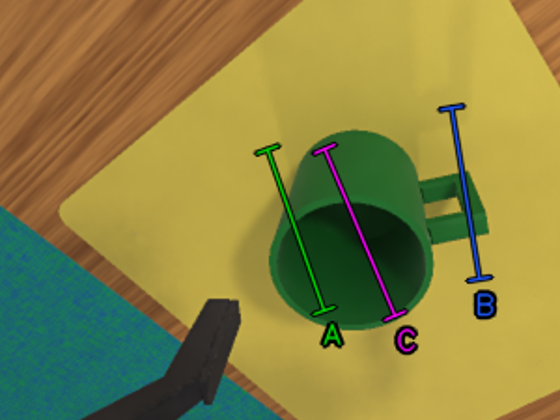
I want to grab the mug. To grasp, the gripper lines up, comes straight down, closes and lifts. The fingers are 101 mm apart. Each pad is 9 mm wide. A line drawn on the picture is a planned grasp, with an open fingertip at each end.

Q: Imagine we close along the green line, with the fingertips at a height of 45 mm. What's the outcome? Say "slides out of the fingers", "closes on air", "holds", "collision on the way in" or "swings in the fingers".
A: slides out of the fingers
